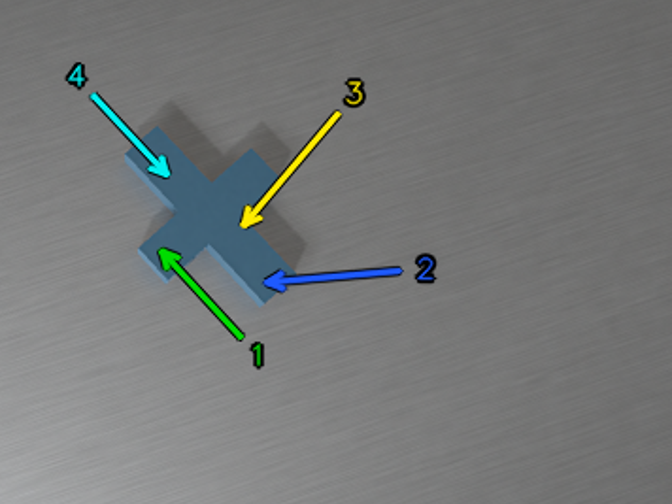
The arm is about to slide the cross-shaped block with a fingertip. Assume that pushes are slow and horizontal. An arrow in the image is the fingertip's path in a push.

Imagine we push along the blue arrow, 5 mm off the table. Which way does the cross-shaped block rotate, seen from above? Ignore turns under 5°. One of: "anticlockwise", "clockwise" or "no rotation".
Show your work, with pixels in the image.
The push goes from (399, 271) to (267, 282).
In the image, it goes mostly left.
The center of mass is at (208, 216).
The push's line passes below the center of mass.
Pushing left, below the center of mass, turns it clockwise.
Answer: clockwise
